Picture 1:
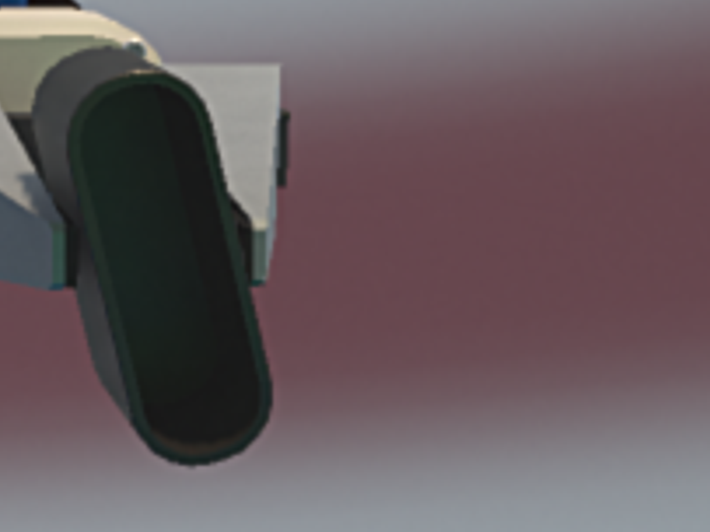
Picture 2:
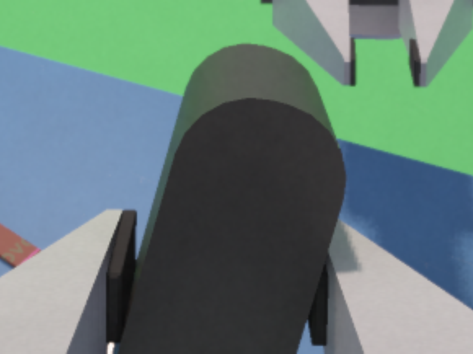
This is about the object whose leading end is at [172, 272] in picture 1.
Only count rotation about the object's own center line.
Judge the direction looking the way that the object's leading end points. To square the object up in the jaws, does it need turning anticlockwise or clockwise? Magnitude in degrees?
15 degrees anticlockwise
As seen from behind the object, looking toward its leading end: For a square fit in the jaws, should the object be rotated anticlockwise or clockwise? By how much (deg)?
15 degrees anticlockwise
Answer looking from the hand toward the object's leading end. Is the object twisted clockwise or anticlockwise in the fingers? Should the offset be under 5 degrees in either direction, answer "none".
Clockwise
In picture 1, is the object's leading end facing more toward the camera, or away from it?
Toward
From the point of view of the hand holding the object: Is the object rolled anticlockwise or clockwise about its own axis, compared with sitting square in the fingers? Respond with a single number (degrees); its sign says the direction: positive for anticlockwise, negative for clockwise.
-15
